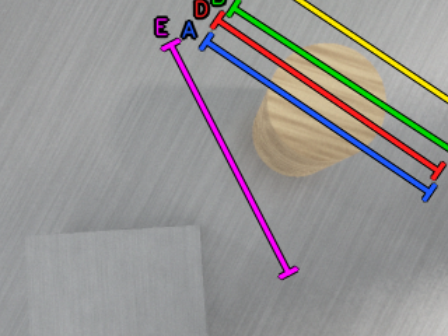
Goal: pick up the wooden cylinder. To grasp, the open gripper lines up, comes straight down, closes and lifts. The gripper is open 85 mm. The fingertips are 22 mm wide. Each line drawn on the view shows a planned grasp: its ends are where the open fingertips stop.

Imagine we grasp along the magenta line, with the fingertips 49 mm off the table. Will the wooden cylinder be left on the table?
Yes
